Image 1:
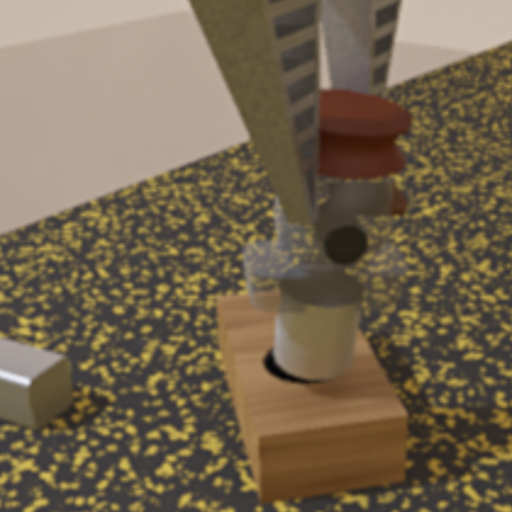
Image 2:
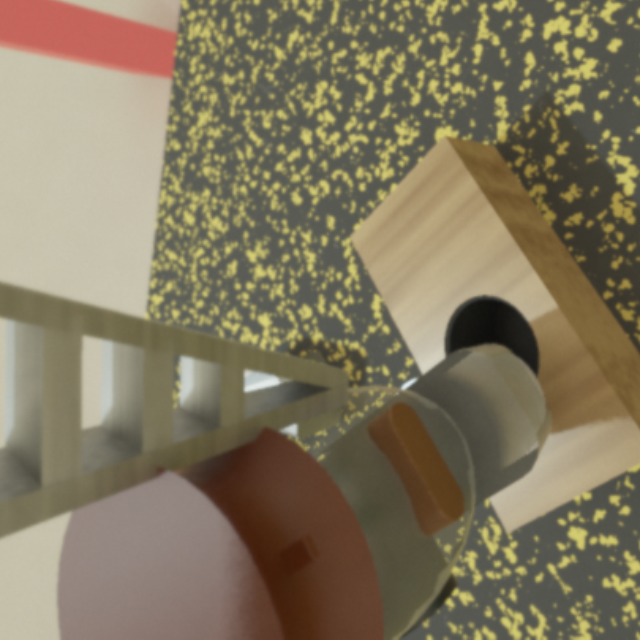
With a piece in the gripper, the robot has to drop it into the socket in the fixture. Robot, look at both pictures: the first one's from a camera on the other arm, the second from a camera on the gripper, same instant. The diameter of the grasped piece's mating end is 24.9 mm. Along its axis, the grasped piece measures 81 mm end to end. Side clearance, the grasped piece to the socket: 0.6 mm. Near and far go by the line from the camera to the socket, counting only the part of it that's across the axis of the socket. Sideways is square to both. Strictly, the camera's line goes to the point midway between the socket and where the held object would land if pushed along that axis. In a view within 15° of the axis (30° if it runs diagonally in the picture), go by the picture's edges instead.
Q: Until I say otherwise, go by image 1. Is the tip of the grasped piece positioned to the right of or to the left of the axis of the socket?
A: right
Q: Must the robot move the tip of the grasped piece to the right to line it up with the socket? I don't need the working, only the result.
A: no
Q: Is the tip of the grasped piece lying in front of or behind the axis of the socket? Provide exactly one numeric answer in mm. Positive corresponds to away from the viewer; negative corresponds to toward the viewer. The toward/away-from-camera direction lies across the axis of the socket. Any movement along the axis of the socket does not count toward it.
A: -10.8
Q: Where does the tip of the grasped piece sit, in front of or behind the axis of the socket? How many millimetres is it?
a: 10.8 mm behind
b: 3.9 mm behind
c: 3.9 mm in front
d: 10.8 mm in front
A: d
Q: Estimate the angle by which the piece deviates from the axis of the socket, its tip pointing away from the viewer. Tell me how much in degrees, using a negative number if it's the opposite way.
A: 3
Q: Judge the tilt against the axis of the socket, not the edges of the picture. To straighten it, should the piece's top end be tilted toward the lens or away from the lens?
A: Away from the lens, 3 degrees.
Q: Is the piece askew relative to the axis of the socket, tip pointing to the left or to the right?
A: left
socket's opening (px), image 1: (305, 360)
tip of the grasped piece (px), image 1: (312, 357)
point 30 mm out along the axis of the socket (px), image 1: (304, 278)
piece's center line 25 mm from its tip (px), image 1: (322, 289)
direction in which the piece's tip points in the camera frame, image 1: [-0.12, 0.86, 0.50]
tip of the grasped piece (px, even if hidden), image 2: (495, 400)
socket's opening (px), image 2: (489, 351)
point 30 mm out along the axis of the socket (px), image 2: (410, 381)
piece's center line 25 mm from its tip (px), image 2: (442, 441)
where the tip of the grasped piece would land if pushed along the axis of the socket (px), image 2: (512, 391)
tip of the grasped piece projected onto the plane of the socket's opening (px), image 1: (313, 378)
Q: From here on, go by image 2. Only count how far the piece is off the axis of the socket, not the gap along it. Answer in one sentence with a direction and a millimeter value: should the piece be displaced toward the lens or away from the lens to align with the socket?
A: It should be displaced 1.7 mm away from the lens.
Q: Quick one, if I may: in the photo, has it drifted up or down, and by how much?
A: Down, 10.9 mm
